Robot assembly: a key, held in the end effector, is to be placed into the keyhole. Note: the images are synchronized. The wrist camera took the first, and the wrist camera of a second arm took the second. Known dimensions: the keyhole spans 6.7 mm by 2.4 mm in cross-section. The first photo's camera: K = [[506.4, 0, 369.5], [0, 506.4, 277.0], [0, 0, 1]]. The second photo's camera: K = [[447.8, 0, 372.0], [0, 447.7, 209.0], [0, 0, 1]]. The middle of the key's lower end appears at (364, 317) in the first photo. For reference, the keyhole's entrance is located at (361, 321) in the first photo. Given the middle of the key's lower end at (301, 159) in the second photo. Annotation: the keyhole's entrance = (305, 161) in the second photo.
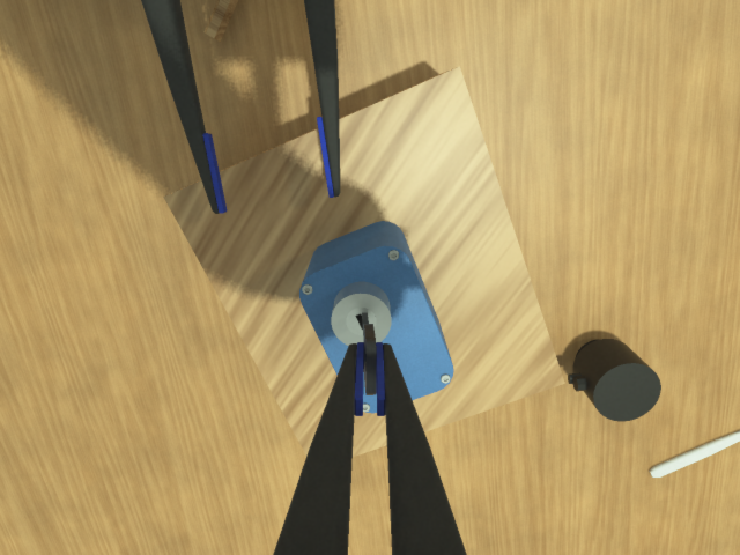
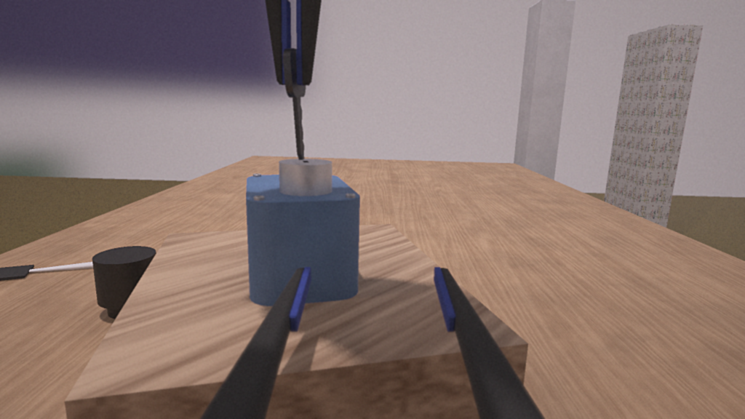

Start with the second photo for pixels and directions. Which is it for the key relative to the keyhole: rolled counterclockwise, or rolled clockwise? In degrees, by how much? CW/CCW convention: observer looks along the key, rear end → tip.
Clockwise, 23 degrees
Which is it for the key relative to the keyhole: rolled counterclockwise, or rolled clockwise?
Clockwise
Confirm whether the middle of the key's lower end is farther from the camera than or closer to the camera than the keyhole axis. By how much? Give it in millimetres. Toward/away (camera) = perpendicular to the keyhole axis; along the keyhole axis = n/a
Closer, 1.8 mm
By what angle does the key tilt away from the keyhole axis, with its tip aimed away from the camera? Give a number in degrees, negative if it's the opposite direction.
2
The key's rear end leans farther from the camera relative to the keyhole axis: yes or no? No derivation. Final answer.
No
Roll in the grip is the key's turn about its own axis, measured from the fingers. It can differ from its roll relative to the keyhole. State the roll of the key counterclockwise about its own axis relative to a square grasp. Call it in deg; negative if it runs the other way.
0
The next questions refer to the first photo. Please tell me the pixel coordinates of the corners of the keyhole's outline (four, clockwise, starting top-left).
(355, 315), (360, 313), (367, 327), (361, 329)
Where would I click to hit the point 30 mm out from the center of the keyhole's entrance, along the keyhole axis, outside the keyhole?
(359, 356)
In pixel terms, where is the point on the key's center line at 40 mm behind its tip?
(369, 361)
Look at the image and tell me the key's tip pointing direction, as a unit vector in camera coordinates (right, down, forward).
[-0.06, -0.28, 0.96]
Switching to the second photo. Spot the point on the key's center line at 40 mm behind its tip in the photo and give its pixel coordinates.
(294, 68)
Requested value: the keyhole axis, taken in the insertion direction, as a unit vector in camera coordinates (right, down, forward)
[-0.03, 0.97, 0.23]
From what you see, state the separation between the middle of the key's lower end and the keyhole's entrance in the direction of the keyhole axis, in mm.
1.2 mm
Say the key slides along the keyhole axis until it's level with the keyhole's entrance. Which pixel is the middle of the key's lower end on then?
(301, 162)
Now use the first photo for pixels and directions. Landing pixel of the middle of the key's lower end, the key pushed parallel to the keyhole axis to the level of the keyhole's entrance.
(364, 316)
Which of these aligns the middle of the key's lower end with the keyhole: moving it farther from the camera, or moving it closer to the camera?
Farther
